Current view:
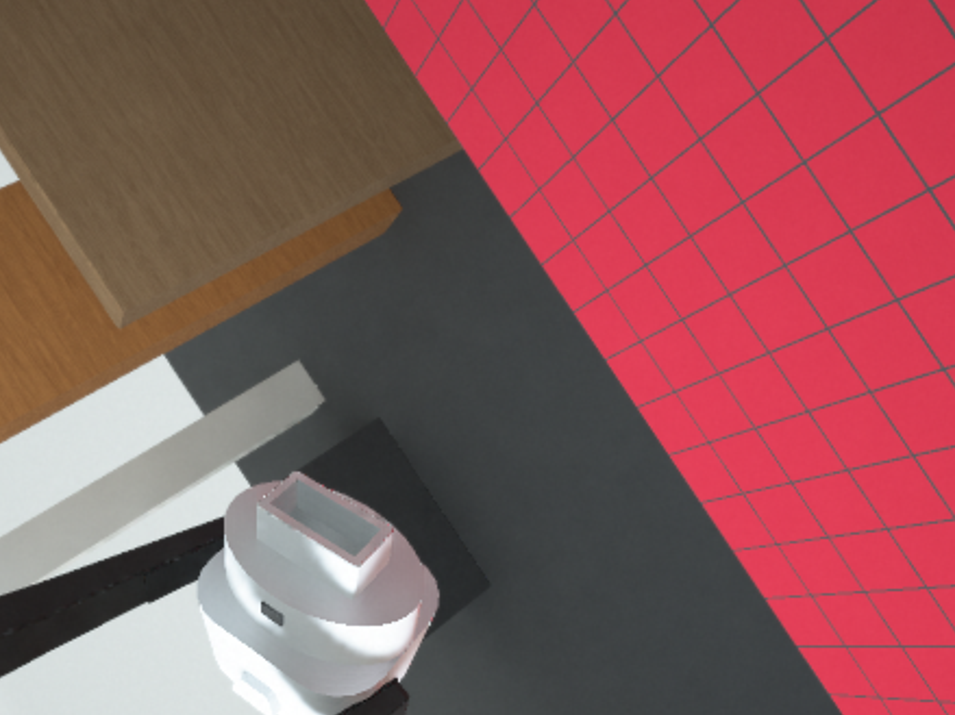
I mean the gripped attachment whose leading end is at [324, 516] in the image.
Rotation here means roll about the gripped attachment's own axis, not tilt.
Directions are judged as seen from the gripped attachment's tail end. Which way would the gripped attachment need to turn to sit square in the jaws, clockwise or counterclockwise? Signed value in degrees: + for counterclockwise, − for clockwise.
17.3
